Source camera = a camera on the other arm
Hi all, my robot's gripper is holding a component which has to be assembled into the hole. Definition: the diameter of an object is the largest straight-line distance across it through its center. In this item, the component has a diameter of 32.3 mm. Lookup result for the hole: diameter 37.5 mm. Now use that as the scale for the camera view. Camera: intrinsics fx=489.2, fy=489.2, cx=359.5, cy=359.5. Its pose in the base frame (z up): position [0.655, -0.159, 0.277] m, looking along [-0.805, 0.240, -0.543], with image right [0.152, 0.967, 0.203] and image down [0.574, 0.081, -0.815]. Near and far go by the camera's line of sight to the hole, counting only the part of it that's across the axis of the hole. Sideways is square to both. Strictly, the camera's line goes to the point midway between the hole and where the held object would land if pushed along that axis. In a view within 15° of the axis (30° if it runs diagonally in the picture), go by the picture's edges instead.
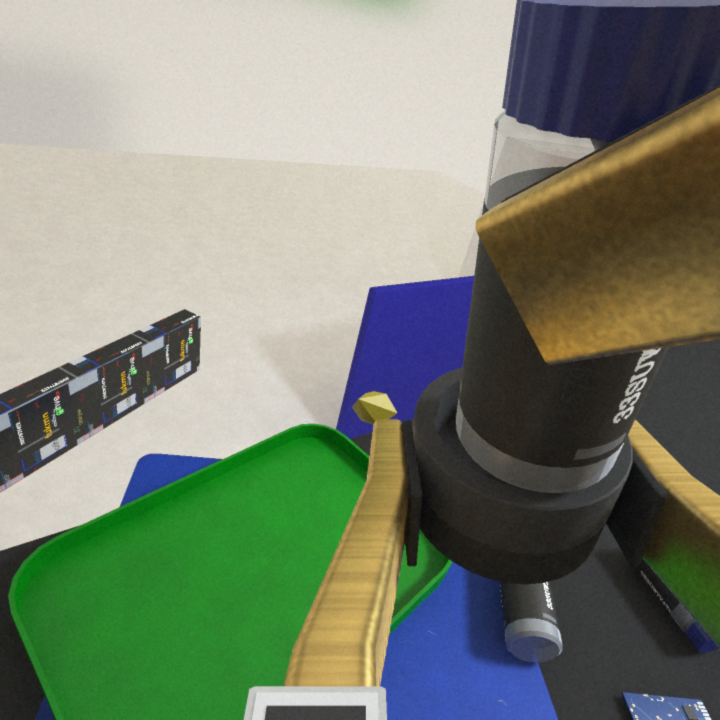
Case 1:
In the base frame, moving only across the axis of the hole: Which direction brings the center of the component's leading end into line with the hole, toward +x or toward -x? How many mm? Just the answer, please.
-x, 5.1 mm
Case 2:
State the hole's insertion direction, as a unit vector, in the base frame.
[0.00, 0.21, -0.98]
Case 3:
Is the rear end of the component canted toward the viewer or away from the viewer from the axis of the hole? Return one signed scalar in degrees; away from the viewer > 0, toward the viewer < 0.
-5
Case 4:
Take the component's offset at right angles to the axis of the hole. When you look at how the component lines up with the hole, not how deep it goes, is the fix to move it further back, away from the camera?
Yes
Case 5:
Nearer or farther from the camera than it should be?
nearer
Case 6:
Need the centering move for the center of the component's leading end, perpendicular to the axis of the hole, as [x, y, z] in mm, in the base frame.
[-5.1, -0.4, -0.1]
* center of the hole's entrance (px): (518, 422)
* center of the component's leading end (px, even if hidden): (531, 434)
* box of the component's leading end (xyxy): [464, 389, 603, 490]
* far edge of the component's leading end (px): (542, 392)
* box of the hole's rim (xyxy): [434, 372, 609, 488]
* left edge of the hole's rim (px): (438, 399)
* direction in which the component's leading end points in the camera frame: [0.04, 0.77, 0.64]
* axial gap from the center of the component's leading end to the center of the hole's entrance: 1.2 mm
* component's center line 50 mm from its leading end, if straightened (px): (598, 197)
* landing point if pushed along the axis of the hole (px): (530, 438)
